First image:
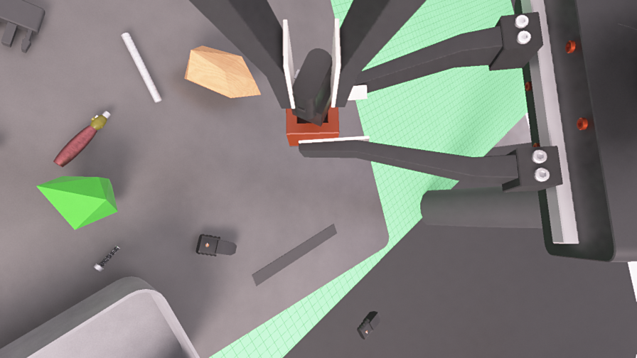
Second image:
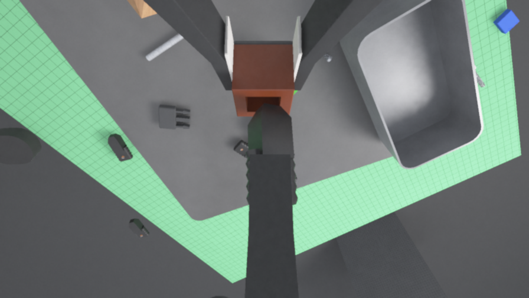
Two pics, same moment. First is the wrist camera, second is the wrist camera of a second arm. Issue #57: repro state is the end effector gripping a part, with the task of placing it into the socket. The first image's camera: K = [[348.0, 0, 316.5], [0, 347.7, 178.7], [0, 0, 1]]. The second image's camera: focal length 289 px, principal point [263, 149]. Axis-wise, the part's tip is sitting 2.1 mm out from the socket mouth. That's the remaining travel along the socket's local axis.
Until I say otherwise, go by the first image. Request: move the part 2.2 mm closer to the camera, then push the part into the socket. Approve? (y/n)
No. That move goes the wrong way. Tilt the part's rear end 2.1° farther from the camera, pivoting on its tip. Roll it 25.4° counterclockwise, as seen from its rear end. Shift the part 2.2 mm farther from the camera. Then guide it straight in.
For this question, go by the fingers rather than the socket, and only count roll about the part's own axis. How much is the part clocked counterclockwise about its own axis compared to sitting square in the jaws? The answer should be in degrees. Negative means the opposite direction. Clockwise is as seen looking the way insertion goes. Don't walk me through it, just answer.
-25.4
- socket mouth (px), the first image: [312, 108]
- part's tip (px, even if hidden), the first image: [313, 111]
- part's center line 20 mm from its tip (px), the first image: [312, 95]
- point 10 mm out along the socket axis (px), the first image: [311, 100]
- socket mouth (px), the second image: [263, 104]
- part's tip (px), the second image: [268, 108]
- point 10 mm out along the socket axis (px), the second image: [263, 126]
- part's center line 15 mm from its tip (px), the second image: [269, 141]
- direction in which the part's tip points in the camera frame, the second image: [-0.04, -0.95, 0.31]
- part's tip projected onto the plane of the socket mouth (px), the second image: [268, 104]
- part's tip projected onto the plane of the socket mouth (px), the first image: [313, 112]
